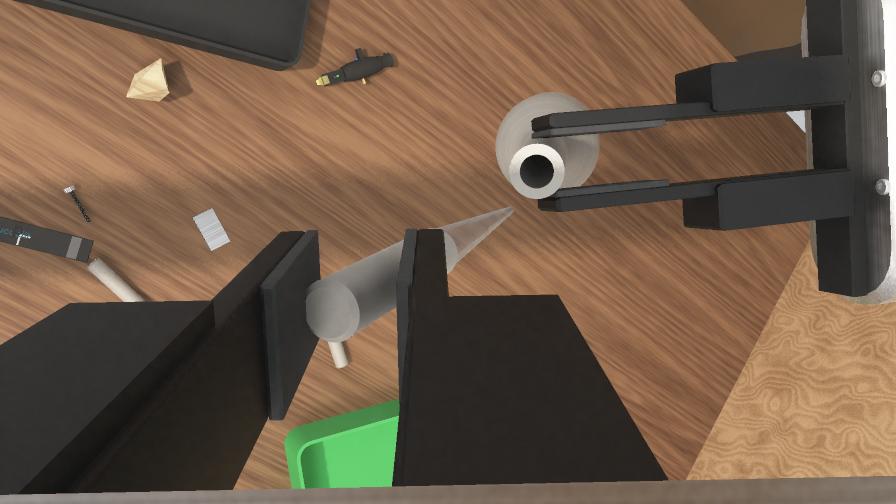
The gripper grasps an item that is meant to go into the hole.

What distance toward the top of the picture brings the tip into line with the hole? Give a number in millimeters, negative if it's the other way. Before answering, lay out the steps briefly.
Tip at (510, 209), hole at (536, 171)
Gap along the axis ≈ 21.1 mm
Pushed straight in, it lands at (516, 198)
Its miss has a component of 26.9 px toward the bottom of the picture
Scale that way ≈ 3.44 px/mm
Offset = 26.9 / 3.44 = 7.8 mm
=> +7.8
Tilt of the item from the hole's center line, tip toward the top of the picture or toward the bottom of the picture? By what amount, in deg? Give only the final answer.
0°
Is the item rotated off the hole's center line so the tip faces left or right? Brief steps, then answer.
Tip at (510, 209)
50 mm back along its center line: (441, 248)
If it were straight, that would be at (491, 249)
The difference has a component of 50.2 px left
At about 4.86 px/mm, that's 50.2 / 4.86 = 10.3 mm
Its back end leans asin(10.3 / 50) = 12° that way, so its tip points right
=> Right
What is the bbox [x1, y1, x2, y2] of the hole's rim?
[519, 154, 553, 188]
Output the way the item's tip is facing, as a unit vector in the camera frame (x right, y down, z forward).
[0.36, -0.21, 0.91]
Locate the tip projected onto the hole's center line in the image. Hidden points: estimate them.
(532, 180)
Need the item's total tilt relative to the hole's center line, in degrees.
12°
